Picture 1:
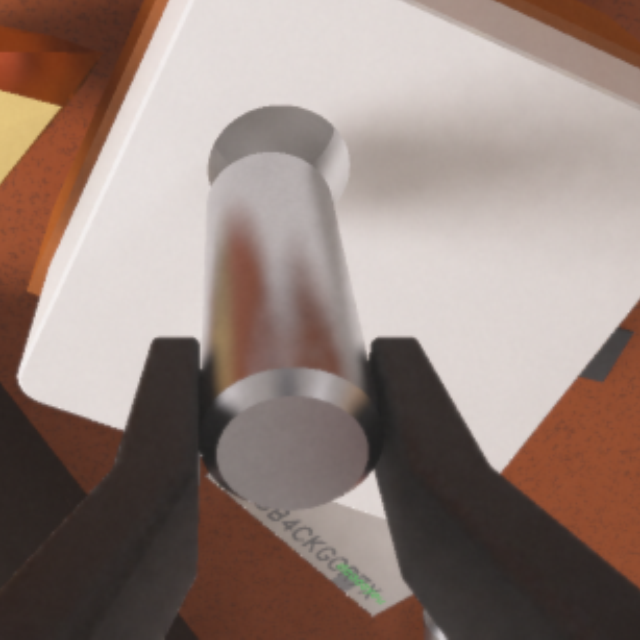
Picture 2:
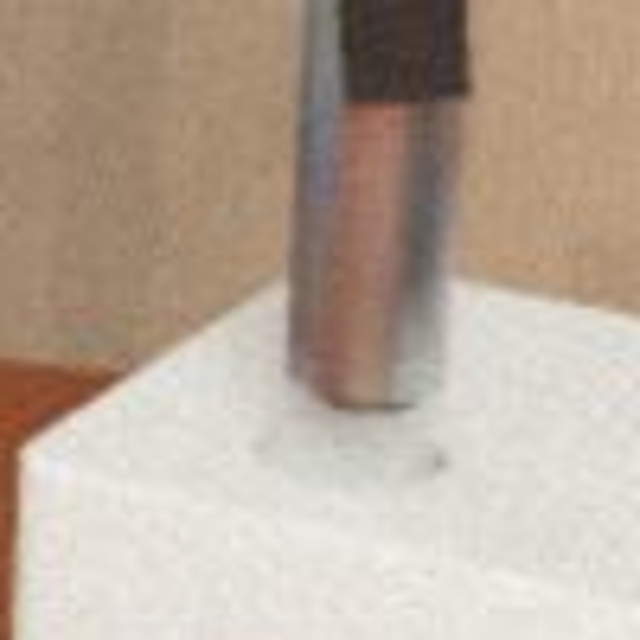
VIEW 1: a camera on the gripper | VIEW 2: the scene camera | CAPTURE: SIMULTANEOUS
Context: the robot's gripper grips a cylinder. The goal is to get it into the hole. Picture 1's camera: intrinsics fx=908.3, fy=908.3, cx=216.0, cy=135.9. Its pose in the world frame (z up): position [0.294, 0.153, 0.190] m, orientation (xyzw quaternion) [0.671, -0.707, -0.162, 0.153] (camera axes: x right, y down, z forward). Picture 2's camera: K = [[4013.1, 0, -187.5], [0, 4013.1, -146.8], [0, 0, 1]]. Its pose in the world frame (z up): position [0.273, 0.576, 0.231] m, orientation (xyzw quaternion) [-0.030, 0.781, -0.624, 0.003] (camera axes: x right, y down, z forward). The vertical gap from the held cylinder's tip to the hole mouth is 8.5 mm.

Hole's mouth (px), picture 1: (278, 169)
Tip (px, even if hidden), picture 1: (268, 202)
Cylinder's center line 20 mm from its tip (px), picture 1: (276, 281)
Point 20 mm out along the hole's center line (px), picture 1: (287, 239)
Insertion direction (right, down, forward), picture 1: [0.00, -0.43, 0.90]
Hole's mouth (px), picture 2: (350, 454)
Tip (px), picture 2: (364, 389)
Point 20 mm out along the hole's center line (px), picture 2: (361, 285)
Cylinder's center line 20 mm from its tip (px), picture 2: (374, 219)
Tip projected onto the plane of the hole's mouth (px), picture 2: (359, 460)
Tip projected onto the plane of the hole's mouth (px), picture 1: (265, 175)

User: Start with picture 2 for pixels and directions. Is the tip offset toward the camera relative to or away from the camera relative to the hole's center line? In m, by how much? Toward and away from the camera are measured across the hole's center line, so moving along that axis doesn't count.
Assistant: 0.0019 m toward

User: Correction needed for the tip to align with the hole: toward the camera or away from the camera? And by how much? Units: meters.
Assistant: 0.0019 m away

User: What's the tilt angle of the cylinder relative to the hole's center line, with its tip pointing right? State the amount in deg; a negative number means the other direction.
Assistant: +1
